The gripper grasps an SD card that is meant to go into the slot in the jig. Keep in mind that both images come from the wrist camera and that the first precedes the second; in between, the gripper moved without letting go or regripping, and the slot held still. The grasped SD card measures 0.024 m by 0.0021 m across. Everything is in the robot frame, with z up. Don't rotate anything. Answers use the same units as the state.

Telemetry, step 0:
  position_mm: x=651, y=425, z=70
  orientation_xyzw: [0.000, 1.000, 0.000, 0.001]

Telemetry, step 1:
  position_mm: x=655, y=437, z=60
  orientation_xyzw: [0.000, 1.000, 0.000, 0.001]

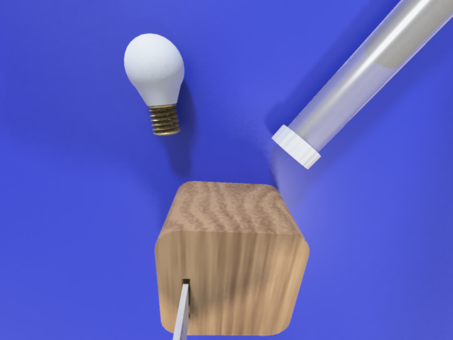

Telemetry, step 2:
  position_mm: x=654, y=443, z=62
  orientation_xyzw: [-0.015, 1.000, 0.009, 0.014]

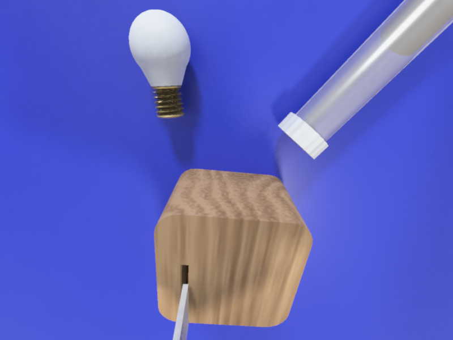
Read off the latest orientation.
[-0.015, 1.000, 0.009, 0.014]
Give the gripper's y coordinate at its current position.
443 mm
